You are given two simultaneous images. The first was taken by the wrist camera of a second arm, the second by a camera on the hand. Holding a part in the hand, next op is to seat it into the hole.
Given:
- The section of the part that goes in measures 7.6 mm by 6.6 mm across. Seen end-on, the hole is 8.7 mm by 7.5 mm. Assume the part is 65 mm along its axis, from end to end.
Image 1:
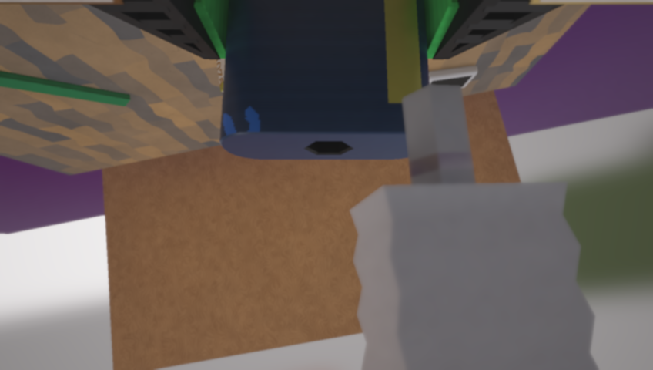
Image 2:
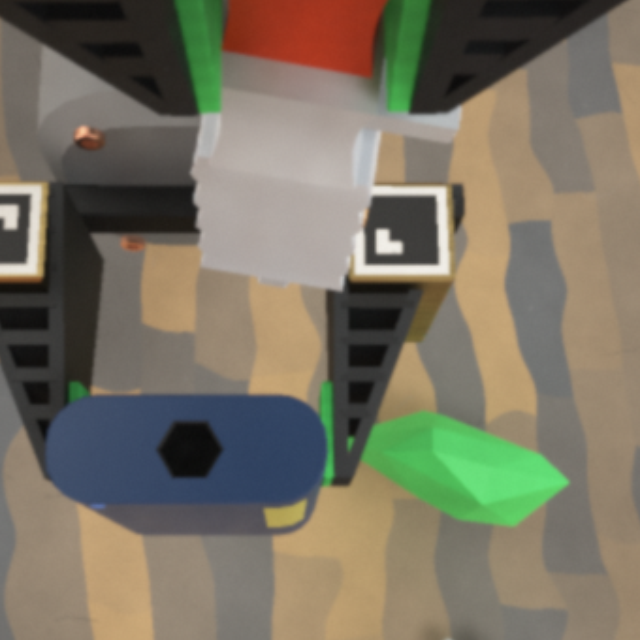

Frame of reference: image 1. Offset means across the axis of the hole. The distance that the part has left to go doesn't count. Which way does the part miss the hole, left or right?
right

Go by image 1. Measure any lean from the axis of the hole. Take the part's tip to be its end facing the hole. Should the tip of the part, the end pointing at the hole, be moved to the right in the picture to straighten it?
Yes

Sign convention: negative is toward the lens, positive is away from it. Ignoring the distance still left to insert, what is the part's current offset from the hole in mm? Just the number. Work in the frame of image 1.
-25

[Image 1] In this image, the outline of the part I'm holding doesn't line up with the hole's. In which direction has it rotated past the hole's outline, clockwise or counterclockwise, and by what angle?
Clockwise, 9°.

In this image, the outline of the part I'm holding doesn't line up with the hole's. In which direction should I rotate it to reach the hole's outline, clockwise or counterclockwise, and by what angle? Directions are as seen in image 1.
Counterclockwise, 9°.

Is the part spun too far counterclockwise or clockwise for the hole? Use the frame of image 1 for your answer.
Clockwise
